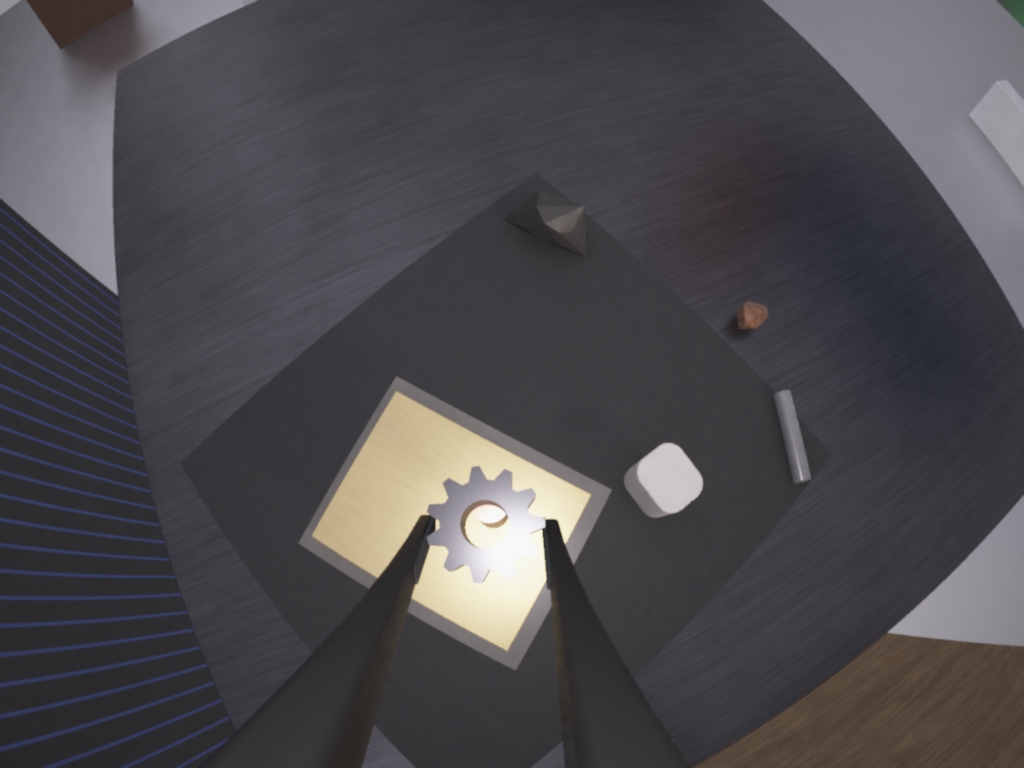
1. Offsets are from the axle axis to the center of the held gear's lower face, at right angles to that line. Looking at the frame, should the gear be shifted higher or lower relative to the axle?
Higher
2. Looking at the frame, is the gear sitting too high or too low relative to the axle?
Too low
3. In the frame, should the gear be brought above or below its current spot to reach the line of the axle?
Above
